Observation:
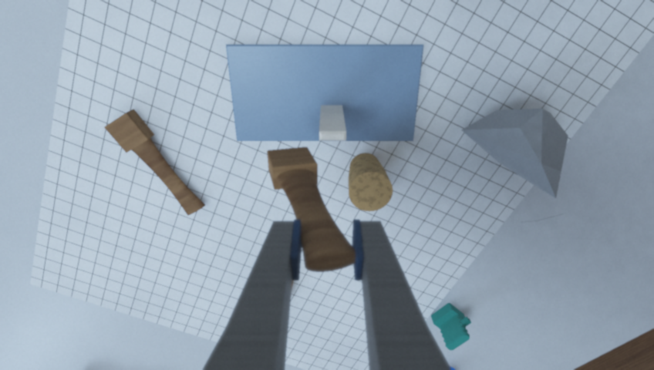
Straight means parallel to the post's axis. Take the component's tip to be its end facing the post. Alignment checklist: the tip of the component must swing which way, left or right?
right
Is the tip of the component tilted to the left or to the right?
The tip is tilted to the left.
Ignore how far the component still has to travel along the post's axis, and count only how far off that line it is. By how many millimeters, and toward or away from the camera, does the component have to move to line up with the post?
9 mm toward the camera.
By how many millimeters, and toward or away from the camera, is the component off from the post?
9 mm away from the camera.
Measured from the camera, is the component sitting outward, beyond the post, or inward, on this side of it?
Outward
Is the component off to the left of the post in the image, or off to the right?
It's off to the left.
